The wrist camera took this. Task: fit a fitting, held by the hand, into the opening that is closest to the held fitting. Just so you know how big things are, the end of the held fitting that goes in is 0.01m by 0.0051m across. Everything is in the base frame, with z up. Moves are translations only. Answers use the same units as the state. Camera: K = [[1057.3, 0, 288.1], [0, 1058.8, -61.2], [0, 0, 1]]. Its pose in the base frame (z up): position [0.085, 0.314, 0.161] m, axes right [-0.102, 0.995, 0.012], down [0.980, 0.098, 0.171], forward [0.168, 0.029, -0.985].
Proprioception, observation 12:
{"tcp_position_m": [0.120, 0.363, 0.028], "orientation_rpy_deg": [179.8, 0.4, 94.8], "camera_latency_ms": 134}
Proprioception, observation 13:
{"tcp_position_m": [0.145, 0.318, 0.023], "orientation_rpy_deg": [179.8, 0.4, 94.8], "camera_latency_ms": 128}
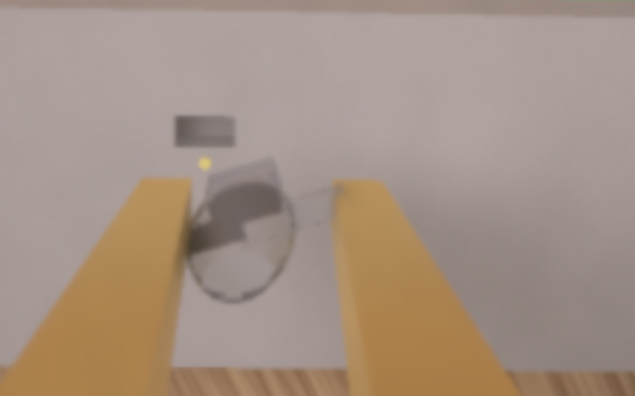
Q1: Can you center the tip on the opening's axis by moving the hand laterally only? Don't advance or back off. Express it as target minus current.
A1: [0.003, -0.007, 0.000]
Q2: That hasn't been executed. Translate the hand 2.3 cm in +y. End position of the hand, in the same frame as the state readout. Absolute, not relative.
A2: [0.145, 0.341, 0.023]
